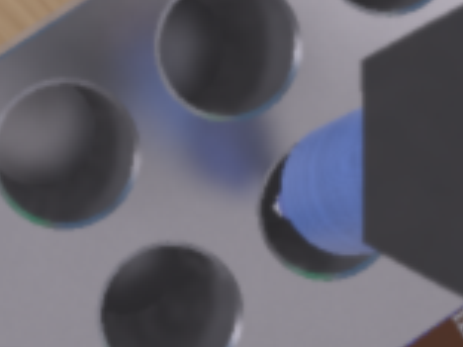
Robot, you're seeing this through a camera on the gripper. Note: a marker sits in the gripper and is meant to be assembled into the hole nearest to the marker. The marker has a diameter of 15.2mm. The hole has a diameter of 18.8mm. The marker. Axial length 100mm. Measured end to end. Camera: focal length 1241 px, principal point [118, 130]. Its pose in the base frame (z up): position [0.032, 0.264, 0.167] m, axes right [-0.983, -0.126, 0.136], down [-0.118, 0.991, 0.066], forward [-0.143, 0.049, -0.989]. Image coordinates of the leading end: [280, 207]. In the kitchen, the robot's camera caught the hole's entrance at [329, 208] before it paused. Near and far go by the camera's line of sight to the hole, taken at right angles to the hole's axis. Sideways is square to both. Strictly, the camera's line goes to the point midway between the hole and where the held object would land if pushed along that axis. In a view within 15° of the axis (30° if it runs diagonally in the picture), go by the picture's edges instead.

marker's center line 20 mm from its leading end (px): [322, 195]
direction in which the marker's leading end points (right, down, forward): [-0.13, 0.13, 0.98]
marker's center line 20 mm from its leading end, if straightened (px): [323, 228]
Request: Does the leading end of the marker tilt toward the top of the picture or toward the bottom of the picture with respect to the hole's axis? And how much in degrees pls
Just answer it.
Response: down, 10°
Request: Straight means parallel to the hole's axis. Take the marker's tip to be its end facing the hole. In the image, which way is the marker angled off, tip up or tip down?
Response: Tip down
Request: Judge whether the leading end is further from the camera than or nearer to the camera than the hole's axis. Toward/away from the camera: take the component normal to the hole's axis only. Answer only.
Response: nearer
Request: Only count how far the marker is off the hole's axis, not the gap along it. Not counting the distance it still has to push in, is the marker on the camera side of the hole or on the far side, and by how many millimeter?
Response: On the camera side, 6.5 mm.
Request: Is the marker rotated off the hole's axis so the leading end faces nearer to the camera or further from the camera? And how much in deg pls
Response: further, 5°
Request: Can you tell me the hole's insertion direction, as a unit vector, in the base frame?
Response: [0.00, 0.00, -1.00]
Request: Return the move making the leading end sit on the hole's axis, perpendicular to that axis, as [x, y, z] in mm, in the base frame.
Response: [-7.0, -0.6, 0.0]
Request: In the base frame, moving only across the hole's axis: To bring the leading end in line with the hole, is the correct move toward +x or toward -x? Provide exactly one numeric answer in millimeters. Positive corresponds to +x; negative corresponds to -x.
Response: -7.0
